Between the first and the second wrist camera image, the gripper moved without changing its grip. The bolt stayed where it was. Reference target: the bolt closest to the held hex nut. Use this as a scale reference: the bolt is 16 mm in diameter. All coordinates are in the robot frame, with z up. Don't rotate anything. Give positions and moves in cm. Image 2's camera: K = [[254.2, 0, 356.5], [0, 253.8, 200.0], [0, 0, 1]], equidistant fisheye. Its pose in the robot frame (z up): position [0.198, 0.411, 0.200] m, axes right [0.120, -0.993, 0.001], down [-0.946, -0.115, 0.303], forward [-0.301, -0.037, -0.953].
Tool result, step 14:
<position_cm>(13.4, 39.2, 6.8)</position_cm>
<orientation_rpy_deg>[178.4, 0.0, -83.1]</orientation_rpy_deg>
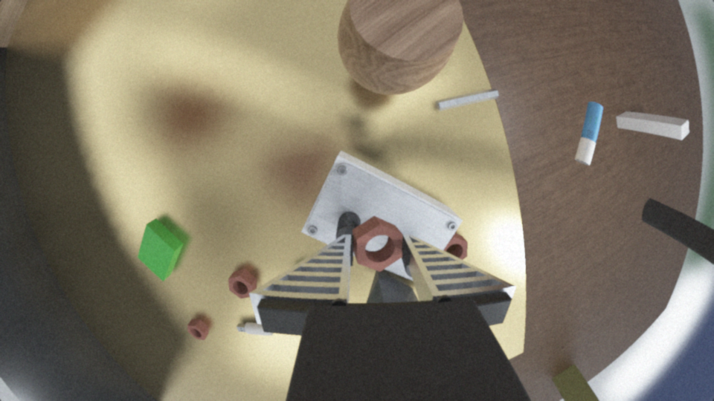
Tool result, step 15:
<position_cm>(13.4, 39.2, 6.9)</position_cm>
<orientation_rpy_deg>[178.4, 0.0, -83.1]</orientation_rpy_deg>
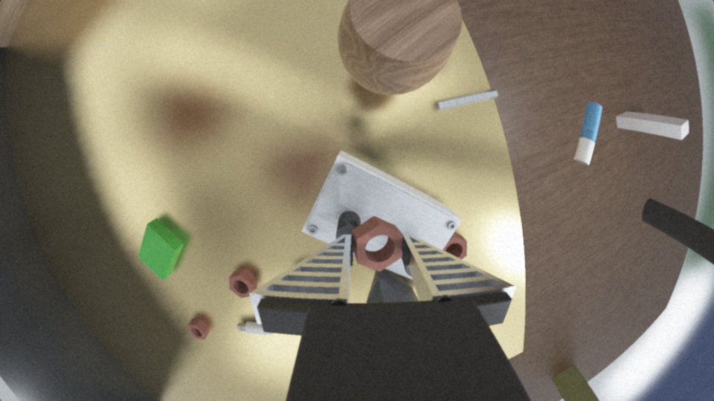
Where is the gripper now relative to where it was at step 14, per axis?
(0.0, 0.0, 0.1)
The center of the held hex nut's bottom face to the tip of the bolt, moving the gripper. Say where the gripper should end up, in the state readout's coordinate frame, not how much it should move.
(13.1, 40.7, 6.5)
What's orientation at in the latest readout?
[178.4, 0.0, -83.1]
